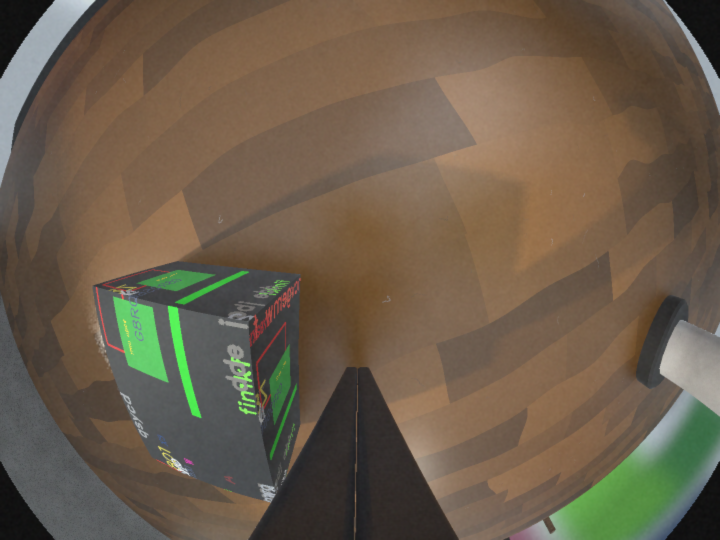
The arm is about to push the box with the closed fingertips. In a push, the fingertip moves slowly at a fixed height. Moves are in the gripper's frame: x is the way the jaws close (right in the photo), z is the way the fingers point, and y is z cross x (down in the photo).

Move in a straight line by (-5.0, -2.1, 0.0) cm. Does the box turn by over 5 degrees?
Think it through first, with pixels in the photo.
The push goes from (357, 380) to (237, 329).
In the photo, it goes mostly left.
The center of mass is at (210, 379). Projected to the push's height, it's at (227, 360).
The push's line passes above the center of mass.
Pushing left, above the center of mass, turns it counterclockwise.
Answer: Yes.
